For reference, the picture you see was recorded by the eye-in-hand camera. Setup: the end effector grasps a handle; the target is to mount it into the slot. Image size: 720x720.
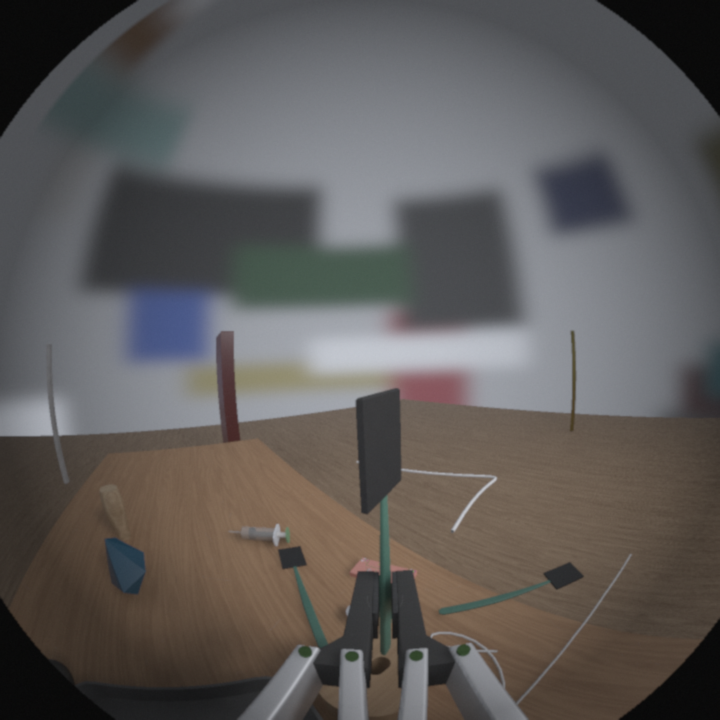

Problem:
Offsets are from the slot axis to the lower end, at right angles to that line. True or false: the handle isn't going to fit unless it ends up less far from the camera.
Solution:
True
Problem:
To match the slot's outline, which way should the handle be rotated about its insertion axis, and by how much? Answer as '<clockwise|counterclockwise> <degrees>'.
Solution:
clockwise 15
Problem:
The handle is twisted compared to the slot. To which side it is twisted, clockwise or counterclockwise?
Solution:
Counterclockwise
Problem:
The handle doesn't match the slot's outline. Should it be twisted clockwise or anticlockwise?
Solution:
clockwise
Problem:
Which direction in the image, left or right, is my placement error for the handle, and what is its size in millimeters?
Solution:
Right, 4.4 mm
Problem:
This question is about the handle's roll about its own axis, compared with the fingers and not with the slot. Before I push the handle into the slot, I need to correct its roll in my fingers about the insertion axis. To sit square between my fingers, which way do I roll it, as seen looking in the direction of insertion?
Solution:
Counterclockwise
